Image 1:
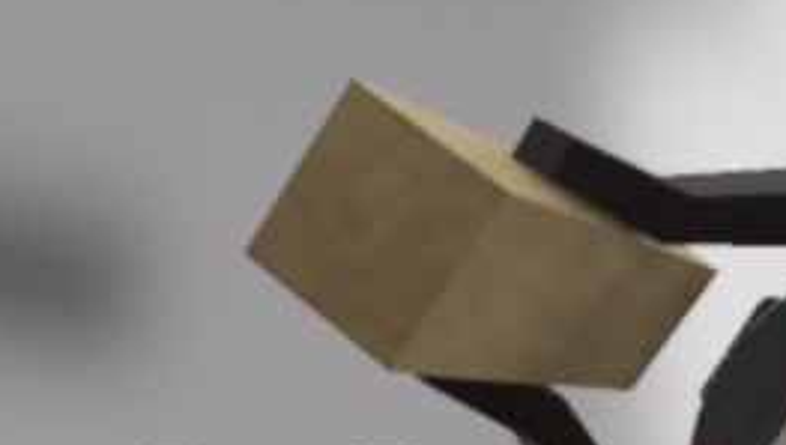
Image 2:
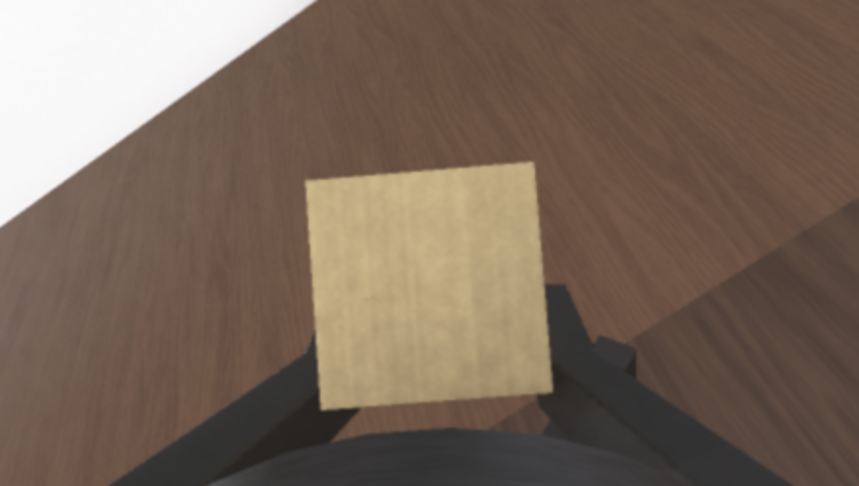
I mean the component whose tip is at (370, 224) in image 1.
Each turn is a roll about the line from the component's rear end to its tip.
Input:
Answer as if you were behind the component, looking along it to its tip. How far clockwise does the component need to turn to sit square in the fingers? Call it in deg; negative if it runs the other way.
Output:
4
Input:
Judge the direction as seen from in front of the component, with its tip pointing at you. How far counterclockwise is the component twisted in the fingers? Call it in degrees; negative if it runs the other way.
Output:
-4
